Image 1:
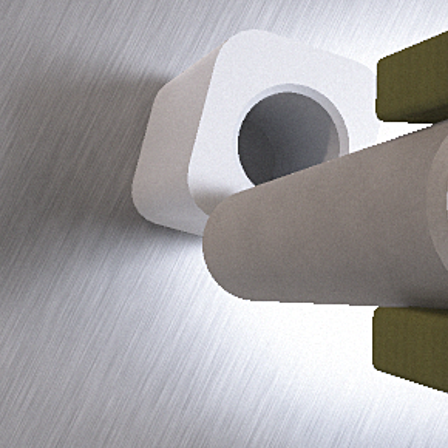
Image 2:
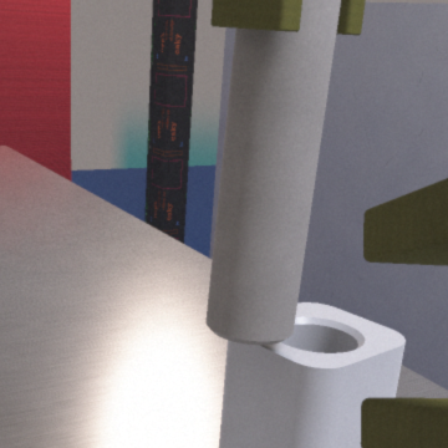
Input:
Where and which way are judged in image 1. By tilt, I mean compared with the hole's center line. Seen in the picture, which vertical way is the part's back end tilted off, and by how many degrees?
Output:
Up, 3°
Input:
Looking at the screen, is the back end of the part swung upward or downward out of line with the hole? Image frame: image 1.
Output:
upward
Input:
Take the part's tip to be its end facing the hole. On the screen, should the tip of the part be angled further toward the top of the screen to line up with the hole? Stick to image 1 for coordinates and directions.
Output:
Yes
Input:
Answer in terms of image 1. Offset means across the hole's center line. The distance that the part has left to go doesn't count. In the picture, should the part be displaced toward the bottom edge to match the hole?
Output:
No
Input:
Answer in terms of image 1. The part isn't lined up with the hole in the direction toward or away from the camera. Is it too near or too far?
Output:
Too near
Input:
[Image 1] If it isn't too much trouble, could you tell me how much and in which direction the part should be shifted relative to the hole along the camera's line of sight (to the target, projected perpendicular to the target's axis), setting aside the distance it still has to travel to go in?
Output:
16 mm away from the camera
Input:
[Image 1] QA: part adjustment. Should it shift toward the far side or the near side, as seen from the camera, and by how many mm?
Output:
Far side, 16 mm
